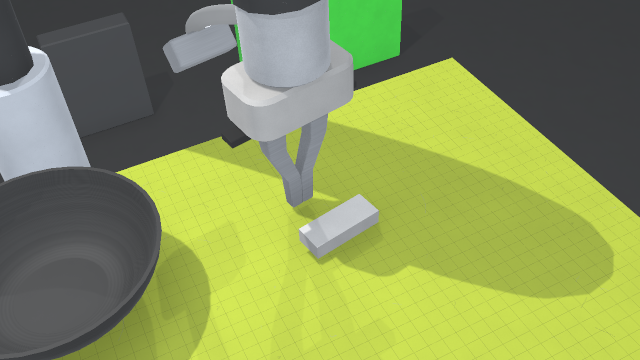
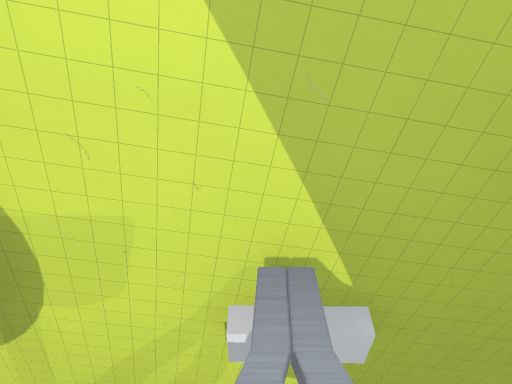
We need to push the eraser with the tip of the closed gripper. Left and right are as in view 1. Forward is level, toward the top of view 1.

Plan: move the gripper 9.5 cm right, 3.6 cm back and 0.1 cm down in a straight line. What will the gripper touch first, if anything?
The eraser
